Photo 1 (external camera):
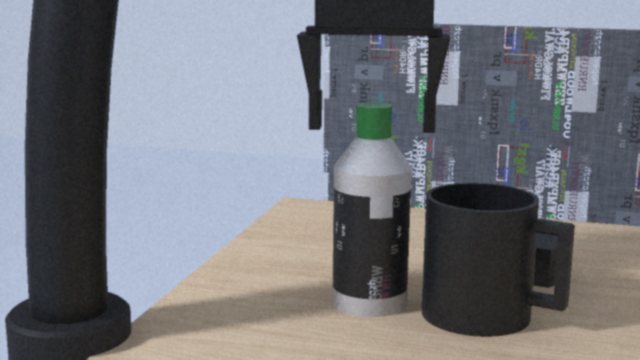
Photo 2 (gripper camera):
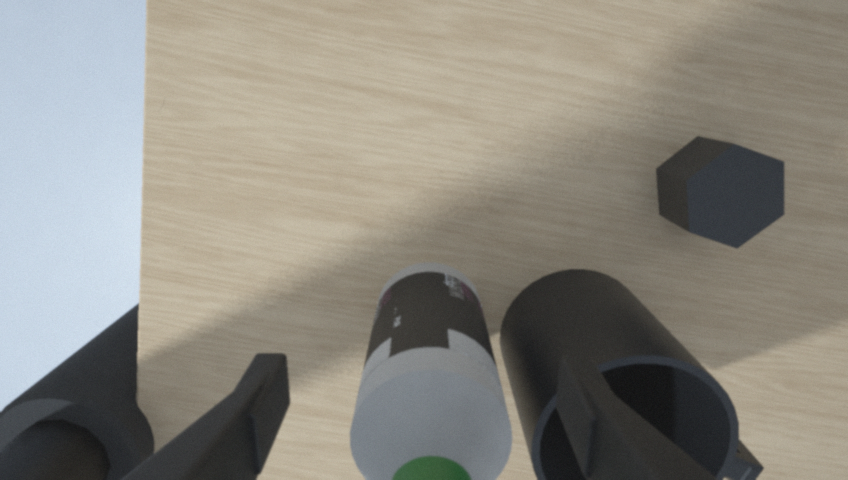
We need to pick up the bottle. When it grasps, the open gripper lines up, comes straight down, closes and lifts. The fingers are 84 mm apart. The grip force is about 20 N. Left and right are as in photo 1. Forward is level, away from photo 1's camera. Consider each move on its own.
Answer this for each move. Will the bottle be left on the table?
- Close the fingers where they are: Yes
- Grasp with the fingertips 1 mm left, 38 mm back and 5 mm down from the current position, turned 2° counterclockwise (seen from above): No
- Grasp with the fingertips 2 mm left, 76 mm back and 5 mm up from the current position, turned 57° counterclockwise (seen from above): Yes
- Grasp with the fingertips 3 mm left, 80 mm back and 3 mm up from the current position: Yes
